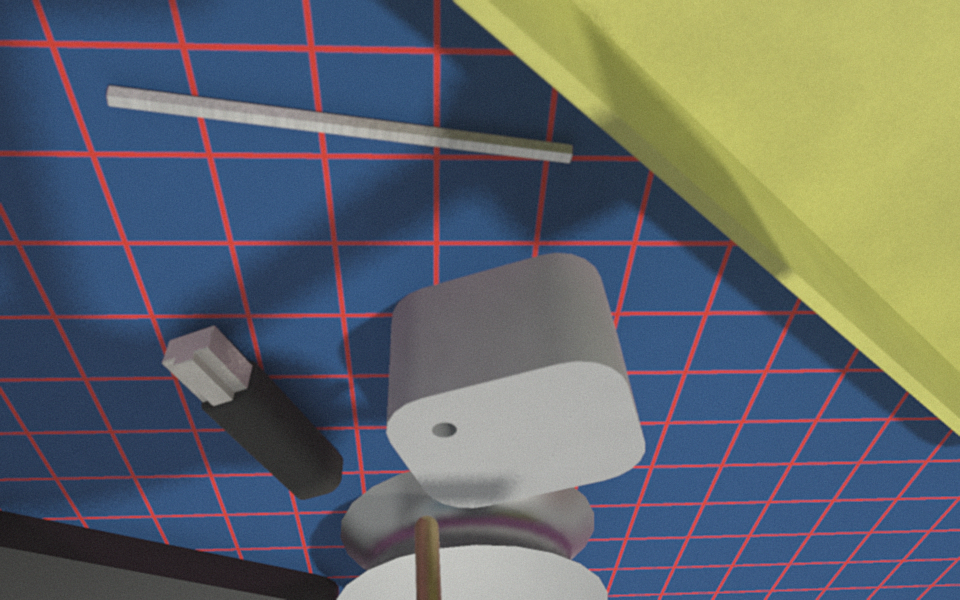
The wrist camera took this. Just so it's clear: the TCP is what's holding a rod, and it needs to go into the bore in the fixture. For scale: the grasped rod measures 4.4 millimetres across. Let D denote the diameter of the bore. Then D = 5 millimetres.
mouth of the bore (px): [444, 430]
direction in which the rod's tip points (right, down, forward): [-0.08, -0.70, 0.71]
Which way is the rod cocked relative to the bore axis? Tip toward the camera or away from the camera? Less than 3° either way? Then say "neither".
neither
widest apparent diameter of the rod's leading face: 11 px
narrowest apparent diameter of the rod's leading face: 5 px
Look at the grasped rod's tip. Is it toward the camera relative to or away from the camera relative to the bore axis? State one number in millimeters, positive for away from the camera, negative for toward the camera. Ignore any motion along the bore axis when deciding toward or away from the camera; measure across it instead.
5.0
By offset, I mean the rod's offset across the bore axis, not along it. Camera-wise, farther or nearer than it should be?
Farther
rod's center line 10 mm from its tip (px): [427, 568]
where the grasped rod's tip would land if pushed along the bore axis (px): [426, 445]
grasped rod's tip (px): [426, 517]
